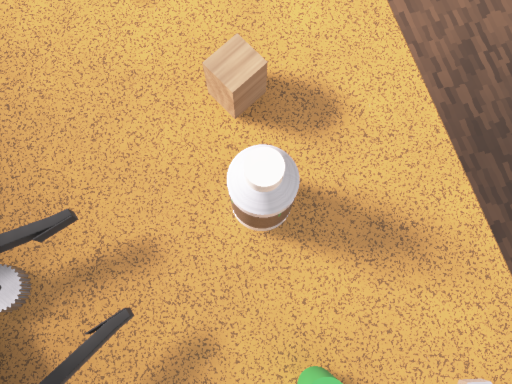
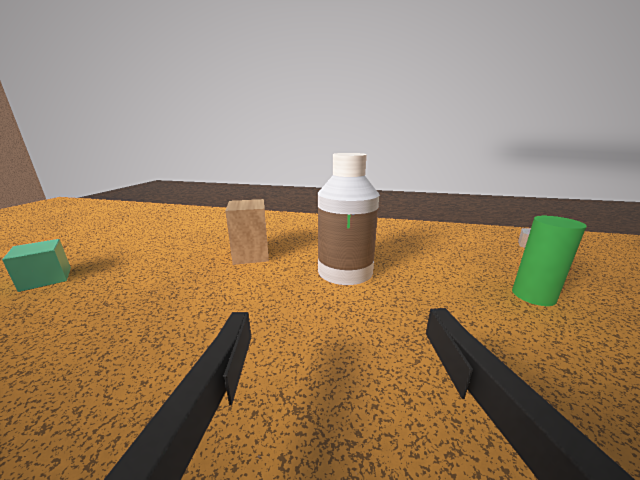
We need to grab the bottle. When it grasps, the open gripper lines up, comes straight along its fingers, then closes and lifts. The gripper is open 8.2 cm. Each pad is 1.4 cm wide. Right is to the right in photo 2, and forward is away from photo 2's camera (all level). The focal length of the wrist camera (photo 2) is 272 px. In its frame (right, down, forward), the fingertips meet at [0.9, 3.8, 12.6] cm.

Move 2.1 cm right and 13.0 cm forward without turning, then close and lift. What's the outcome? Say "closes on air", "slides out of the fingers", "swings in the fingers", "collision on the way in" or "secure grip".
secure grip

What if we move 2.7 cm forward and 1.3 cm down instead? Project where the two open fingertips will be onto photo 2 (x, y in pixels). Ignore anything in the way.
[263, 311] and [407, 309]

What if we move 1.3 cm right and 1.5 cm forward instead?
[283, 304] and [442, 301]

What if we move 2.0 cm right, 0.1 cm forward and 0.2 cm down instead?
[293, 327] and [467, 323]

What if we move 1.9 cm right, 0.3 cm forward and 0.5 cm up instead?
[292, 311] and [468, 307]

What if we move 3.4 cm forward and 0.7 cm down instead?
[265, 296] and [404, 294]

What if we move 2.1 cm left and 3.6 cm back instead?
[160, 397] and [404, 390]

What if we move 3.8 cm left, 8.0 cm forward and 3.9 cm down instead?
[230, 296] and [335, 294]
